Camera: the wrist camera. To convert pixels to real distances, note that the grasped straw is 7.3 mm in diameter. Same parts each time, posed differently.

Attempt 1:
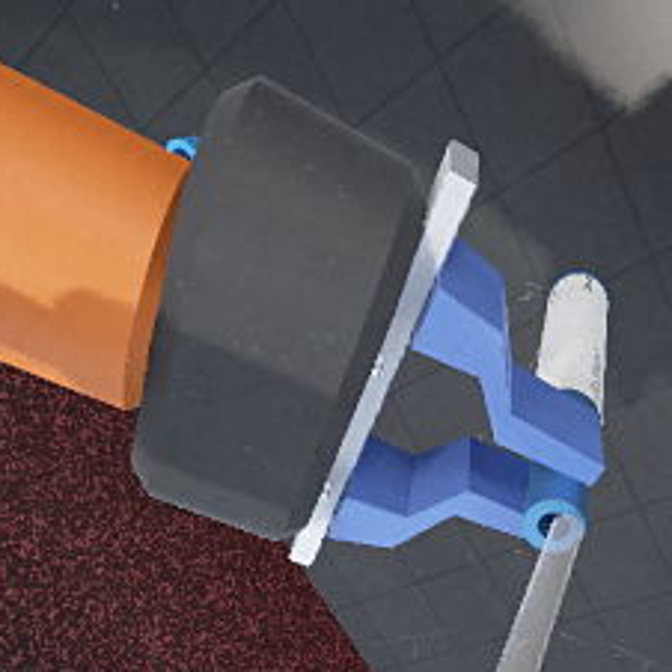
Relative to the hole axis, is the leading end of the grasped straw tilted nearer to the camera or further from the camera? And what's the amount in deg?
further, 6 degrees
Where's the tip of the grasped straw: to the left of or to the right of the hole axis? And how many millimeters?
right, 3.2 mm
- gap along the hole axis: 6.6 mm

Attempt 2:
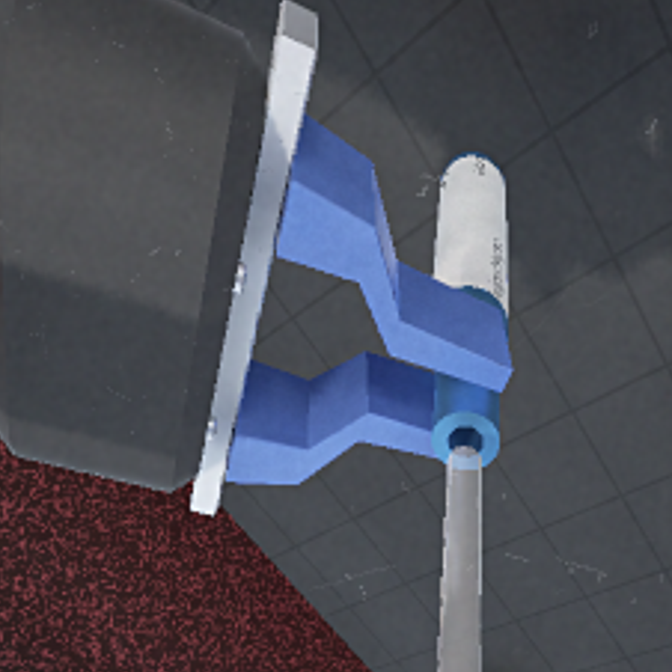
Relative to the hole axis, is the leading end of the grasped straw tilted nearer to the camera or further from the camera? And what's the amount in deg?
0 degrees
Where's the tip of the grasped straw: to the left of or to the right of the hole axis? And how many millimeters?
0.0 mm
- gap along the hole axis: 6.6 mm

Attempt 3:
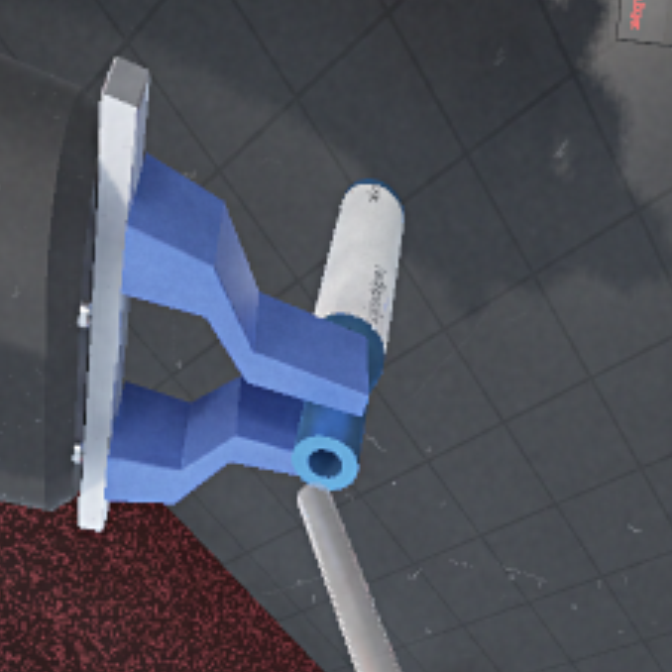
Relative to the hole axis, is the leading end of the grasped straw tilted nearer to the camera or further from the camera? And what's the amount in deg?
further, 11 degrees
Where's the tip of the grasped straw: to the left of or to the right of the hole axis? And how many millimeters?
left, 0.9 mm
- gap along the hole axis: 16.9 mm
